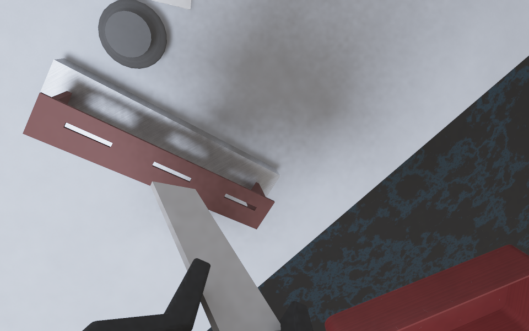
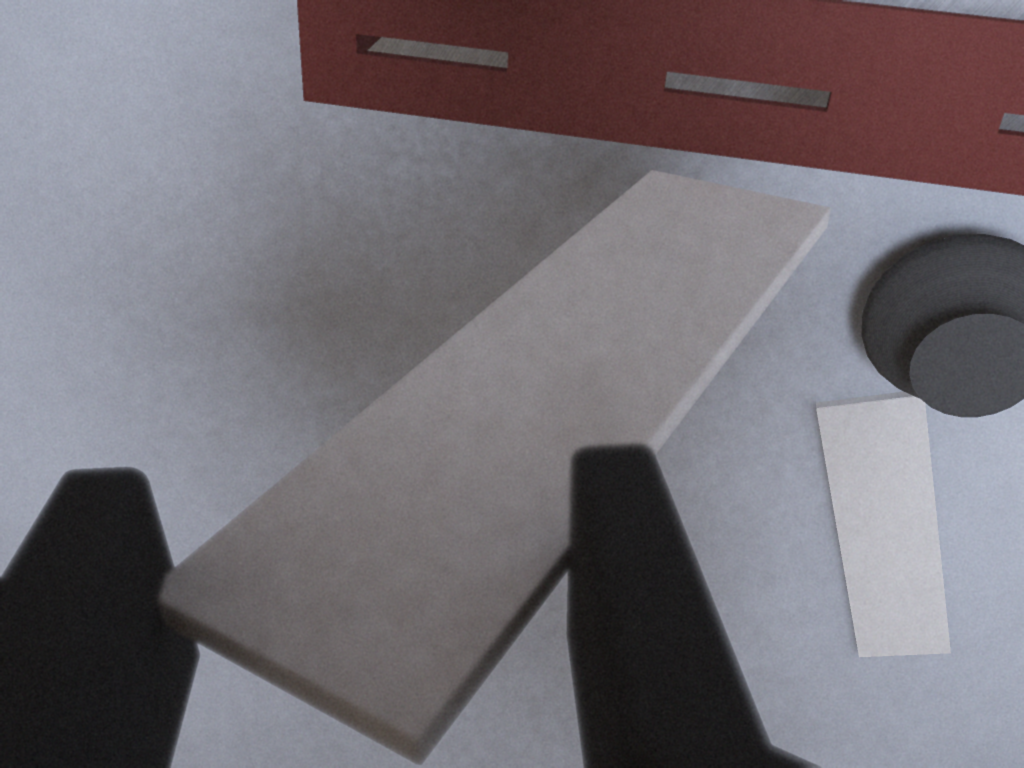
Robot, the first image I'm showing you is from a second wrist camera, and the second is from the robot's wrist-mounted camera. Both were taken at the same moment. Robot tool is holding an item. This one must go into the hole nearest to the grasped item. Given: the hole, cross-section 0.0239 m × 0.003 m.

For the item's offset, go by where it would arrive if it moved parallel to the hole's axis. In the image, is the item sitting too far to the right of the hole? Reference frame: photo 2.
No
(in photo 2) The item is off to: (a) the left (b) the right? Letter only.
a
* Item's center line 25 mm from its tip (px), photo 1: (189, 216)
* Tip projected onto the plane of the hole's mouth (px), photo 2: (739, 119)
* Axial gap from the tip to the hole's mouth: 0.028 m
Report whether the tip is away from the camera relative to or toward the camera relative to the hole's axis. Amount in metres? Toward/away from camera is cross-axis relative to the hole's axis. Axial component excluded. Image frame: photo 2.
Away, 0.004 m
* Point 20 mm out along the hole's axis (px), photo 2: (745, 141)
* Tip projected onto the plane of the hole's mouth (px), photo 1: (176, 166)
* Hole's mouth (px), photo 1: (172, 172)
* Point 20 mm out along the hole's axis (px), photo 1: (170, 187)
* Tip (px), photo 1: (173, 187)
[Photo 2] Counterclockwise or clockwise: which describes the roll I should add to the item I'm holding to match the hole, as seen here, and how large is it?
Clockwise, 4°.
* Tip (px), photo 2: (737, 197)
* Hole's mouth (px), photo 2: (746, 91)
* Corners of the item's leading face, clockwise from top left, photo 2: (652, 169), (831, 206), (827, 226), (651, 188)
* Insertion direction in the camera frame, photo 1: [-0.23, -0.37, 0.90]
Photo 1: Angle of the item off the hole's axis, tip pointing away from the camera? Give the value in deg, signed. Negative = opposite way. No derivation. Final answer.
-5
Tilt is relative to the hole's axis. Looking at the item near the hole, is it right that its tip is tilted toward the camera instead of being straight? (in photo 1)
Yes
